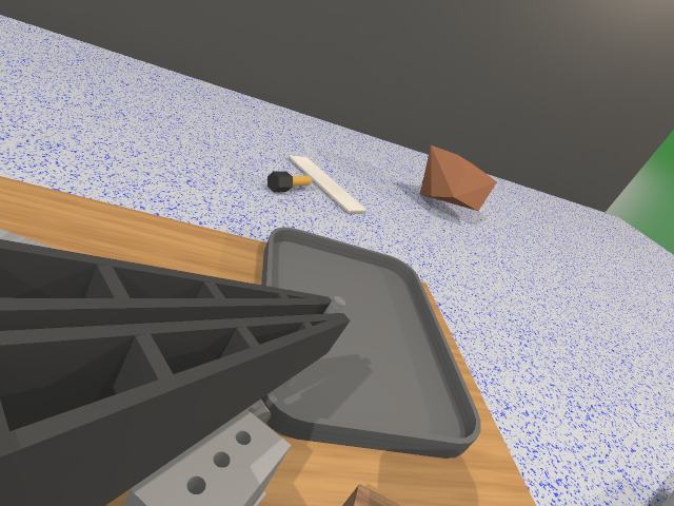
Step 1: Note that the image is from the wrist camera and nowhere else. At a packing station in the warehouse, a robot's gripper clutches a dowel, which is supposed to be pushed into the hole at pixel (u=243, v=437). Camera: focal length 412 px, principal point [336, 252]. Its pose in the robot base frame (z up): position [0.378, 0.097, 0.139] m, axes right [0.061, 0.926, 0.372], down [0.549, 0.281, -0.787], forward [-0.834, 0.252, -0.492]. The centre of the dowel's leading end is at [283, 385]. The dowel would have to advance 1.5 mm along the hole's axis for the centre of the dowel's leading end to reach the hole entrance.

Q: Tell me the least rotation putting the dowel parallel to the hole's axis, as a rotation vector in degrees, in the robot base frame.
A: [3, -2, 1]
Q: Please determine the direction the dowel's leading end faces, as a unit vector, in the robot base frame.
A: [0.09, -0.14, -0.99]
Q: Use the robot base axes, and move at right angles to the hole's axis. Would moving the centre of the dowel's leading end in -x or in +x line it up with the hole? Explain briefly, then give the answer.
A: Move right ≈ -3.4 mm, along [0.34, 0.94, -0.03]
Move away from the camera ≈ -26.2 mm, along [-0.93, 0.33, -0.14]
x: -3.4 × 0.34 + -26.2 × -0.93 = 23.2 mm
Final answer: +x
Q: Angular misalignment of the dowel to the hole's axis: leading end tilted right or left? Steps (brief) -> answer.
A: Leading end at [283, 385]
30 mm back along its center line: [323, 325]
If it were straight, that would be at [318, 321]
The difference has a component of 6.5 px right
At about 3.06 px/mm, that's 6.5 / 3.06 = 2.1 mm
Its back end leans asin(2.1 / 30) = 4° that way, so its leading end points left
Final answer: Left
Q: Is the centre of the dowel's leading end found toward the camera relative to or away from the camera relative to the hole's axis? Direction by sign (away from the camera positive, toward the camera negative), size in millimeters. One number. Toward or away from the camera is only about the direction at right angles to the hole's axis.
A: 26.2
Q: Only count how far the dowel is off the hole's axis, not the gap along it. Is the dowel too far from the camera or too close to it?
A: Too far from the camera, by 26.2 mm.
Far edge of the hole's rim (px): [246, 431]
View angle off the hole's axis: 42 degrees
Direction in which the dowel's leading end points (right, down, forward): [-0.49, 0.78, 0.38]
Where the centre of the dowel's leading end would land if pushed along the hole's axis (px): [281, 388]
